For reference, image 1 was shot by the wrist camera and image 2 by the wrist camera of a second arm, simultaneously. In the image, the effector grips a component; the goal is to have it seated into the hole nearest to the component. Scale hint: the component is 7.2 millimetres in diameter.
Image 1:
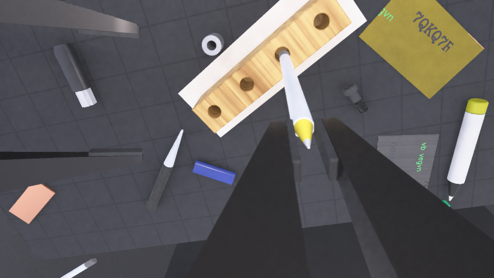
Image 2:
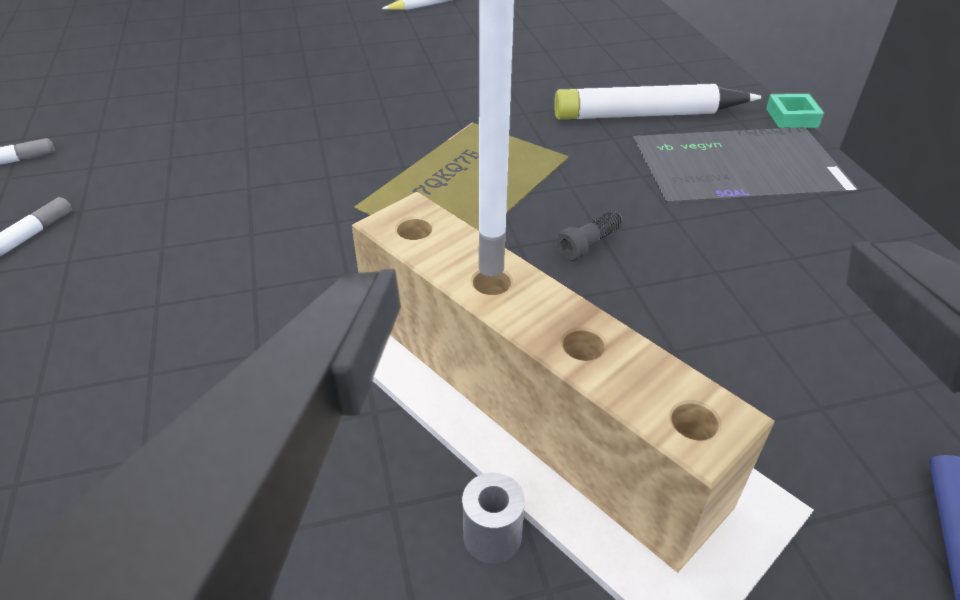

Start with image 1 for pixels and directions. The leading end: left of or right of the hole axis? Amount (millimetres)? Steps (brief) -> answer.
Leading end at (284, 55), hole at (282, 54)
Gap along the axis ≈ 2.9 mm
Pushed straight in, it lands at (283, 54)
Its miss has a component of 1.5 px right
Scale that way ≈ 1.4 px/mm
Offset = 1.5 / 1.4 = 1.1 mm
=> Right, 1.1 mm
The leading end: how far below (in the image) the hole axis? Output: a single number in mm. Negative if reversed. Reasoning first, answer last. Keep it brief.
Leading end at (284, 55), hole at (282, 54)
Gap along the axis ≈ 2.9 mm
Pushed straight in, it lands at (283, 54)
Its miss has a component of 0.2 px up in the image
Scale that way ≈ 1.43 px/mm
Offset = 0.2 / 1.43 = 0.1 mm
=> -0.1
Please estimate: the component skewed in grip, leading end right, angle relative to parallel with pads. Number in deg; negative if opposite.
0
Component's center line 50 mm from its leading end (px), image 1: (288, 71)
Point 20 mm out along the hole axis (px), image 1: (283, 60)
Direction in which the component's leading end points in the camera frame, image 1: [0.06, -0.42, 0.90]
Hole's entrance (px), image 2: (491, 280)
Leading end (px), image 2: (491, 270)
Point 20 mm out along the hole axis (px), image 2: (493, 223)
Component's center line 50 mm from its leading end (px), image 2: (494, 107)
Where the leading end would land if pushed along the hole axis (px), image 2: (491, 278)
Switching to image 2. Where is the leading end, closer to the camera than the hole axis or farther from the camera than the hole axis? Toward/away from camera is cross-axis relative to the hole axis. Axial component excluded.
Farther
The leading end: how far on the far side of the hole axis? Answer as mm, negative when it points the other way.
1.0
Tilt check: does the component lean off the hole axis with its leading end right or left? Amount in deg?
0°
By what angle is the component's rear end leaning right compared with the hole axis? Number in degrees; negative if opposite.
0
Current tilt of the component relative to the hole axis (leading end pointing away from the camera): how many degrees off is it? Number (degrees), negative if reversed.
0
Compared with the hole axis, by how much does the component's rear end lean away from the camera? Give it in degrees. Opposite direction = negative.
0
